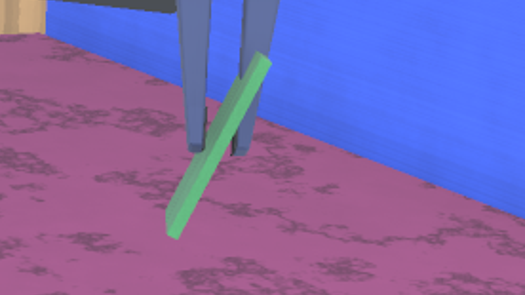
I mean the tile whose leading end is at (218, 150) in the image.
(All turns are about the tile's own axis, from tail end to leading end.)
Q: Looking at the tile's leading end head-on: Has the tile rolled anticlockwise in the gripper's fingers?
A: no
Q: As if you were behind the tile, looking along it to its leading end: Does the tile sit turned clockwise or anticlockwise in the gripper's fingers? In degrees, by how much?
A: 23.8° anticlockwise
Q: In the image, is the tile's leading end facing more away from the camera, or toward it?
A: toward
